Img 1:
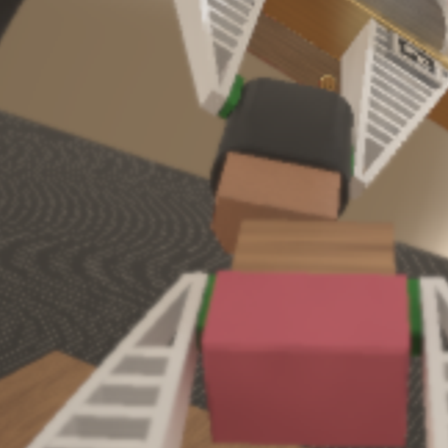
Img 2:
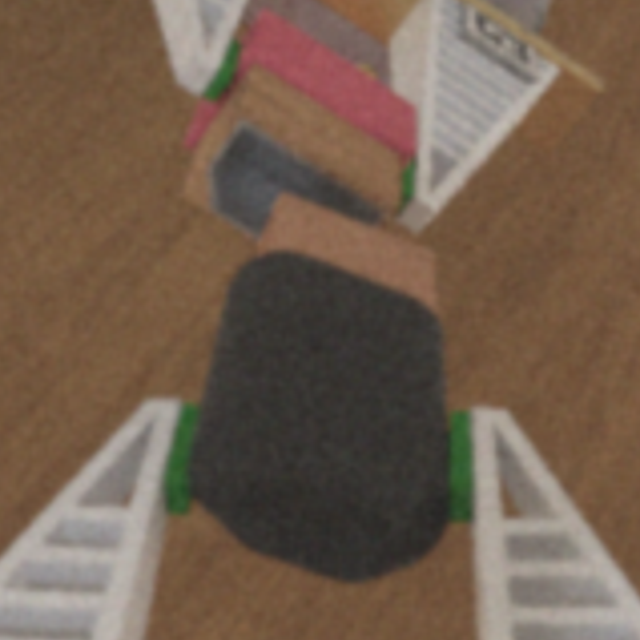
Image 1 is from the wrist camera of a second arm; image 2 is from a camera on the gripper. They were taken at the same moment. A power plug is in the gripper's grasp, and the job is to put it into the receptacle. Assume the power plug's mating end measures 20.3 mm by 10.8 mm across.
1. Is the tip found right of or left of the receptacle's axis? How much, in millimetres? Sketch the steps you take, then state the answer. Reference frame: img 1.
Tip at (271, 234), receptacle at (317, 258)
Gap along the axis ≈ 6.6 mm
Pushed straight in, it lands at (268, 254)
Its miss has a component of 50.0 px left
Scale that way ≈ 6.2 px/mm
Offset = 50.0 / 6.2 = 8.1 mm
Answer: left, 8.1 mm

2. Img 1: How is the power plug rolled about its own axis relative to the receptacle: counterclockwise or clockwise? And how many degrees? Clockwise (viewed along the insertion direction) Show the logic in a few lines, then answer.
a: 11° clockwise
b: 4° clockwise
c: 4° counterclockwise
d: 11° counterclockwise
Across its tip, its midline runs from (212, 222) to (331, 245)
Matched to the receptacle, that would run from (211, 233) to (332, 235)
So it's rolled about 11° counterclockwise
Answer: d
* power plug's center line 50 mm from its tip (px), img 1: (293, 113)
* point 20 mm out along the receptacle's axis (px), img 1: (323, 199)
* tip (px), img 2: (341, 257)
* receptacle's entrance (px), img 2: (288, 204)
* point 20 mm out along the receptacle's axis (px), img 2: (274, 278)
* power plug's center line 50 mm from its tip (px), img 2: (317, 500)
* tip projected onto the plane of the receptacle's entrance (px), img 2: (344, 234)
